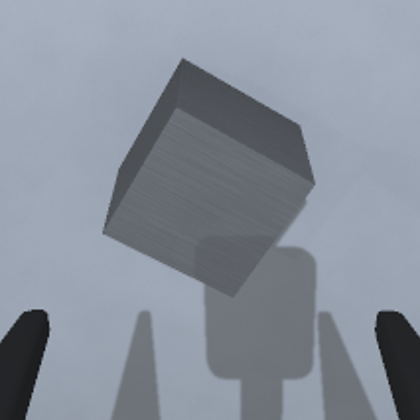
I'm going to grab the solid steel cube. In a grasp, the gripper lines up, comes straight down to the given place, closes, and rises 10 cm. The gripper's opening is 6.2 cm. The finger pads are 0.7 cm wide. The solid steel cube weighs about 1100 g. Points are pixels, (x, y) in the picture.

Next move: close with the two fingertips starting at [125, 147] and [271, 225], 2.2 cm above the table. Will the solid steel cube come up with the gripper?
Yes
